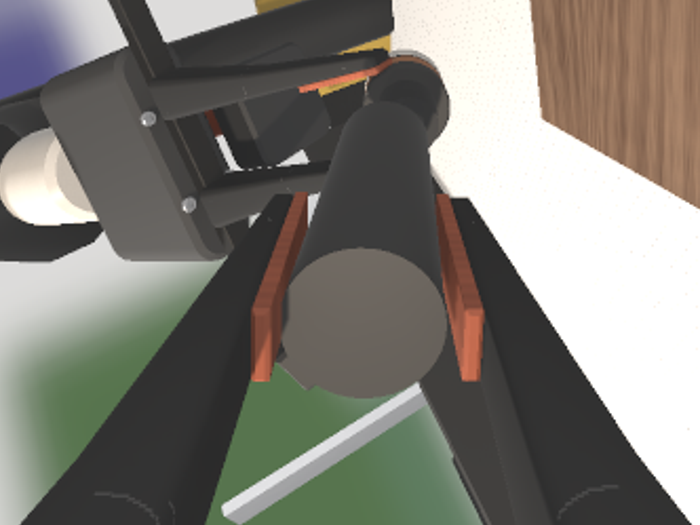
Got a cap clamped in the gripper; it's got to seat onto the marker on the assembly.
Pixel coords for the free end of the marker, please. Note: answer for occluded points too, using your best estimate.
(410, 141)
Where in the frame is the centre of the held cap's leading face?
(384, 143)
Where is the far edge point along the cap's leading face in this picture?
(386, 184)
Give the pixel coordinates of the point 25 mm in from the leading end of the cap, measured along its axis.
(378, 195)
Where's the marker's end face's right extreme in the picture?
(421, 140)
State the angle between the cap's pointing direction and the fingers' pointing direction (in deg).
4
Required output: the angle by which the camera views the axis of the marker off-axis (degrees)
19
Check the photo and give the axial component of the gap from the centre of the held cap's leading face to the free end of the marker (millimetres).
0.5
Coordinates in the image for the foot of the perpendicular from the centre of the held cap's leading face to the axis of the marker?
(410, 141)
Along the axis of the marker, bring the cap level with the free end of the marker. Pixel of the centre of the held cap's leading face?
(384, 142)
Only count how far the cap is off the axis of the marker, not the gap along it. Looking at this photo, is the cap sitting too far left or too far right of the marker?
It's sitting too far left.
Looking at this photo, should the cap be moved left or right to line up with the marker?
It should be moved right.
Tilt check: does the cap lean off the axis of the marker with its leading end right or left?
right
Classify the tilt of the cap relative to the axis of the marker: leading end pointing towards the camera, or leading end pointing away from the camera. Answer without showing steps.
towards
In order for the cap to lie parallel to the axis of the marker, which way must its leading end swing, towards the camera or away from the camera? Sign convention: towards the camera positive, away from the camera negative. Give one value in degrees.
-2
